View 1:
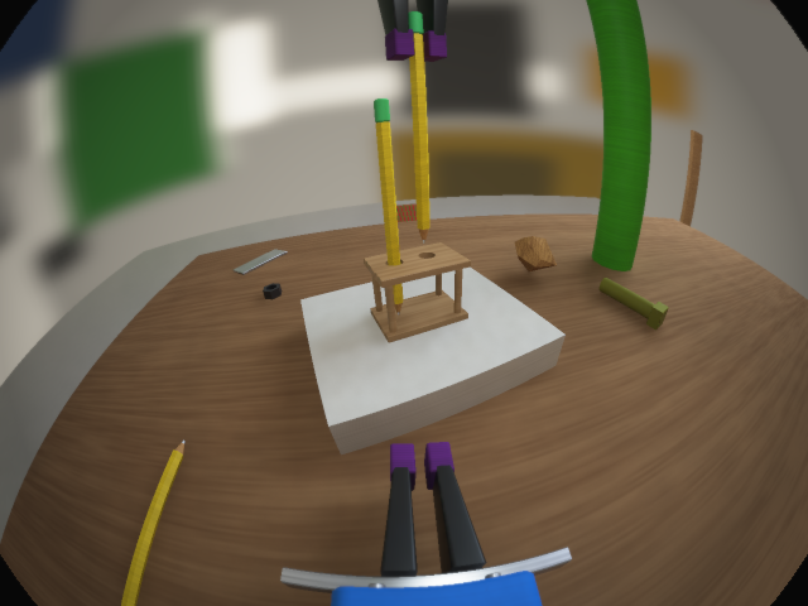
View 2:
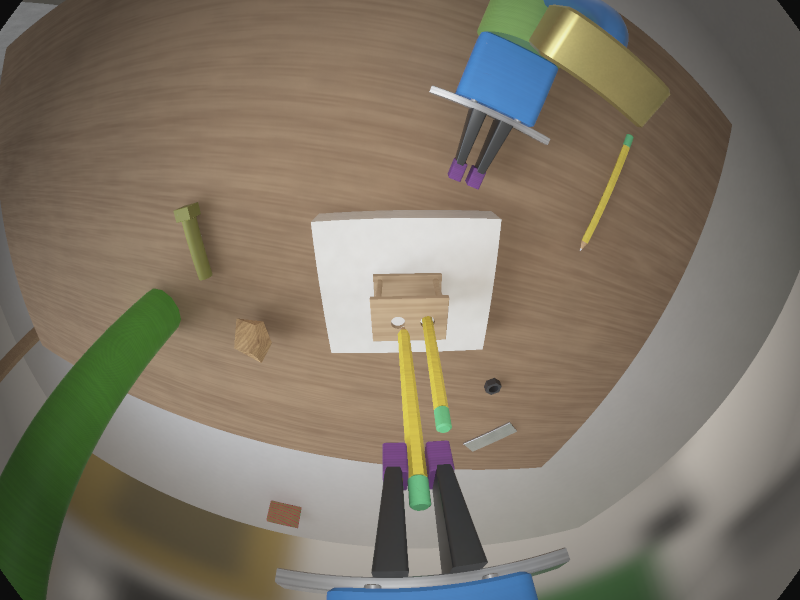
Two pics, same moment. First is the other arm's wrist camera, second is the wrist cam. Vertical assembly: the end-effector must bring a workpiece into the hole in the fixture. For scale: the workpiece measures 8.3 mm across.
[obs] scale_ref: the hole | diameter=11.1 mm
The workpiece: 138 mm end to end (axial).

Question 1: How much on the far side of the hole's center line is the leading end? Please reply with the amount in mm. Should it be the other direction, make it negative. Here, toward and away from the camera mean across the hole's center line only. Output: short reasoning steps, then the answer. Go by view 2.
View 2: leading end at (402, 326), hole at (398, 322)
View 1: leading end at (424, 243), hole at (426, 255)
Let g be the gap along the axis, d the offset away from view 2's camera, and s the offset to the right in view 2
s ≈ 3.5 mm
In view 2 it looks 2.6 mm out along the axis: 0.57 g + 0.82 d - 0.01 s = 2.6
In view 1 it looks 7.6 mm out along the axis: 0.93 g + 0.34 d - 0.16 s = 7.6
Solving: g = 10.2 mm, d = -3.9 mm
Final answer: -3.9
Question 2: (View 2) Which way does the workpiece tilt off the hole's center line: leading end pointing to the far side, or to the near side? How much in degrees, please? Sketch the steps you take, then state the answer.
Leading end at (402, 326)
50 mm back along its center line: (407, 368)
If it were straight, that would be at (404, 374)
The difference has a component of 5.5 px to the near side
At about 1.21 px/mm, that's 5.5 / 1.21 = 4.5 mm
Its tail end leans asin(4.5 / 50) = 5° that way, so its leading end points to the far side
Final answer: Far side, 5°
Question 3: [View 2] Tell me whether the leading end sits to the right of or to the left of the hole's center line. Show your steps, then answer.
Leading end at (402, 326), hole at (398, 322)
Gap along the axis ≈ 10.2 mm
Pushed straight in, it lands at (402, 318)
Its miss has a component of 4.6 px right
Scale that way ≈ 1.32 px/mm
Offset = 4.6 / 1.32 = 3.5 mm
Final answer: Right
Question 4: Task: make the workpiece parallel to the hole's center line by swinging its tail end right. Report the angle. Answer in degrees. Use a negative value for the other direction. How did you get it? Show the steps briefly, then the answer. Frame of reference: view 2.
Leading end at (402, 326)
50 mm back along its center line: (407, 368)
If it were straight, that would be at (404, 374)
The difference has a component of 2.3 px right
At about 1.69 px/mm, that's 2.3 / 1.69 = 1.4 mm
Its tail end leans asin(1.4 / 50) = 2° that way, so its leading end points left
Final answer: -2
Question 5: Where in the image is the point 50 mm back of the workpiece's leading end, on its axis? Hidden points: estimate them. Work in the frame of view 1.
(421, 163)
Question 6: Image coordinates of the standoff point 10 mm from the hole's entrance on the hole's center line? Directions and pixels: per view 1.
(426, 240)
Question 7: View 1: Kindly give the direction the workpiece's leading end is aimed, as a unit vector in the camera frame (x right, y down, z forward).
[0.05, 0.80, 0.59]
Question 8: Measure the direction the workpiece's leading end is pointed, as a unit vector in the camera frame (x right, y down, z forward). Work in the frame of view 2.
[-0.04, -0.42, 0.91]
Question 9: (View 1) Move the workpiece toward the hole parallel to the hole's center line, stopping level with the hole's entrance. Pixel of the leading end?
(424, 258)
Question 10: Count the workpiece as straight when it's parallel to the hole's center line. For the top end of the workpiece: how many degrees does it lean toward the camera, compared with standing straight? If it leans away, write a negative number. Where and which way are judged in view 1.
+5°
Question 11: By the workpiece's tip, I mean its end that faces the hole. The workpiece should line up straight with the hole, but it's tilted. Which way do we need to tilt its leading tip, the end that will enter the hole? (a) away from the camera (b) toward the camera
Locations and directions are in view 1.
b
